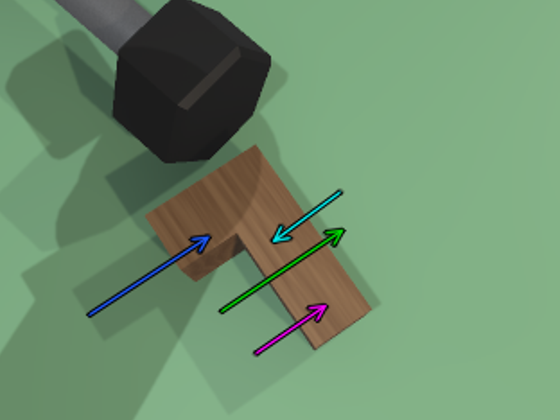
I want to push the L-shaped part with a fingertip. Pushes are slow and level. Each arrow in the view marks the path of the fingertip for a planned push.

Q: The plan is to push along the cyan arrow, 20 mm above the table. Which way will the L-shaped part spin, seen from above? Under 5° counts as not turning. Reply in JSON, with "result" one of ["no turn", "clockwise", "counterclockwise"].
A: {"result": "no turn"}

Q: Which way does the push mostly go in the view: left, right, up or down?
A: left

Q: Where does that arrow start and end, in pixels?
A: From [340, 192] to [274, 240]
